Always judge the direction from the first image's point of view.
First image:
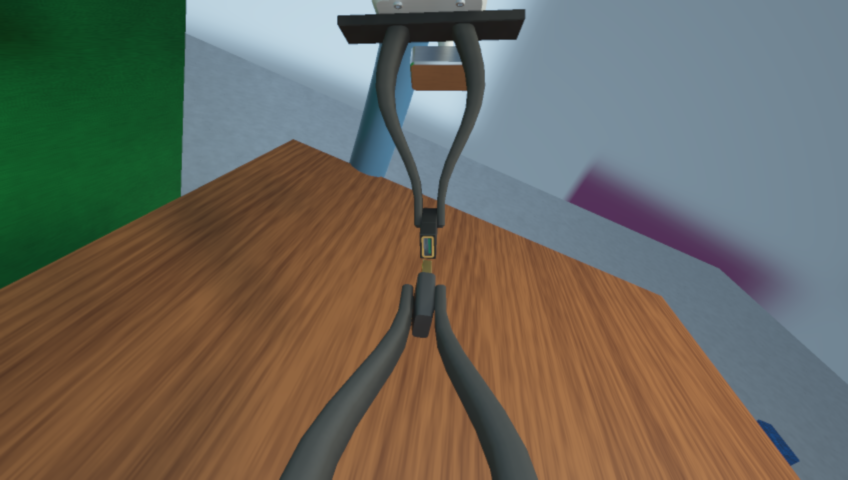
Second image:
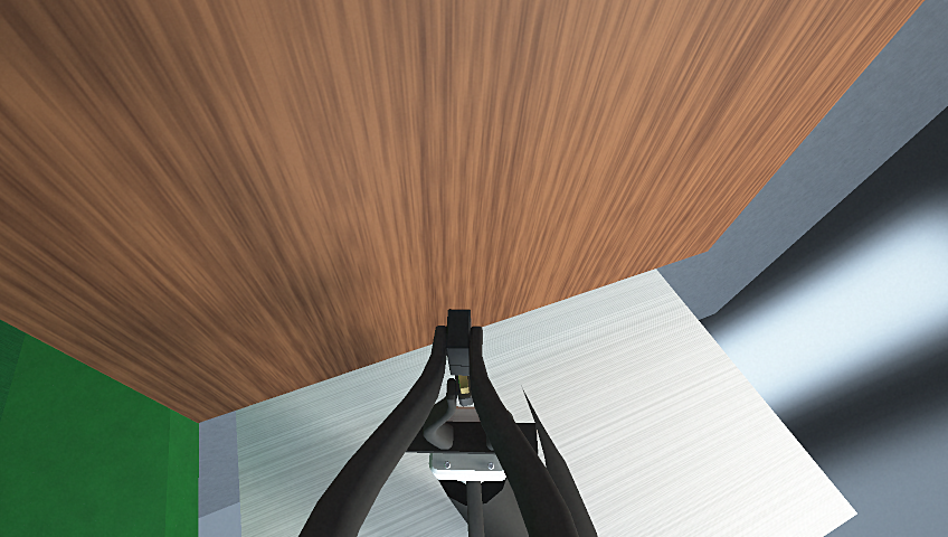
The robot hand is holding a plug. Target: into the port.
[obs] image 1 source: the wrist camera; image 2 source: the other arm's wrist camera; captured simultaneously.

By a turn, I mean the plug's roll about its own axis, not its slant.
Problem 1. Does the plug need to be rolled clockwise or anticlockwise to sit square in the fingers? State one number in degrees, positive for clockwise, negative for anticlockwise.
-10
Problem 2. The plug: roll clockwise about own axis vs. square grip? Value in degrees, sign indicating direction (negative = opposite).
+10
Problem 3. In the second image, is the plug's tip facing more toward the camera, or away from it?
Toward
